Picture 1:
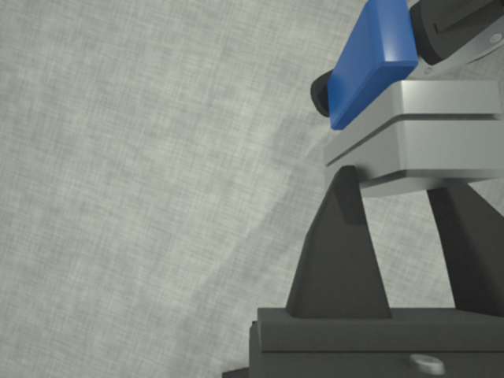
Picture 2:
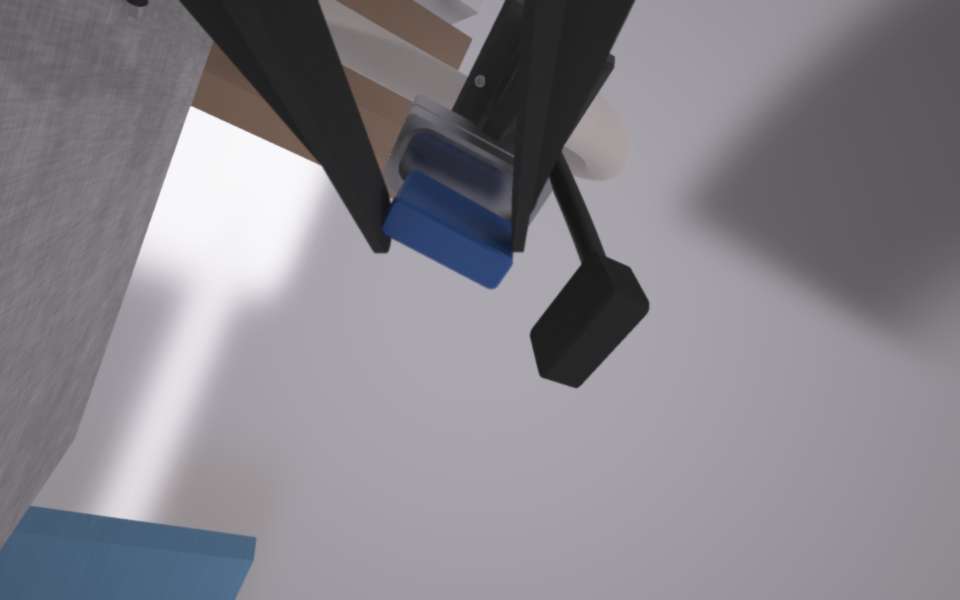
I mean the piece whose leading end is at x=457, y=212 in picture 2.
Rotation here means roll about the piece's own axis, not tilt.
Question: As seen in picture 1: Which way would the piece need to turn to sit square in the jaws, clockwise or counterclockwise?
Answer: clockwise
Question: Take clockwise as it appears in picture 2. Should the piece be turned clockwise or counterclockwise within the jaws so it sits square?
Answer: counterclockwise
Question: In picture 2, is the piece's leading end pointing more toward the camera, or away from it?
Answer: away
